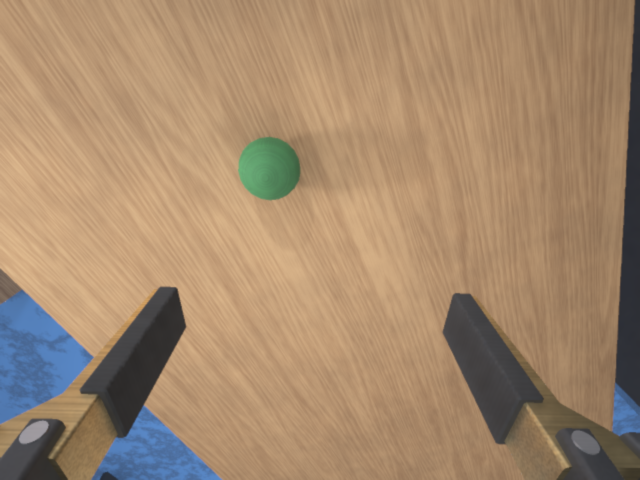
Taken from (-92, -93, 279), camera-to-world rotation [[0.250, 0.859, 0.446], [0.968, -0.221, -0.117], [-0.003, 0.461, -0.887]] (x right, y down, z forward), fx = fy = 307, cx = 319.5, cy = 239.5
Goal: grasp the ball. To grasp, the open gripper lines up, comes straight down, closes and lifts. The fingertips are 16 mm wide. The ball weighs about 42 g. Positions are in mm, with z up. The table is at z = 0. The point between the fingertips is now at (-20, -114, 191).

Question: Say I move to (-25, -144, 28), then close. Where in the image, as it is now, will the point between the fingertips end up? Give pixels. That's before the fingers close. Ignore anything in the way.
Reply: (281, 184)

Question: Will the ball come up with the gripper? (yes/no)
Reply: yes

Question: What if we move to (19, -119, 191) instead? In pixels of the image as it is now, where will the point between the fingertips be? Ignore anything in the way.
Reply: (326, 380)

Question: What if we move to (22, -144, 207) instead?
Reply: (267, 432)
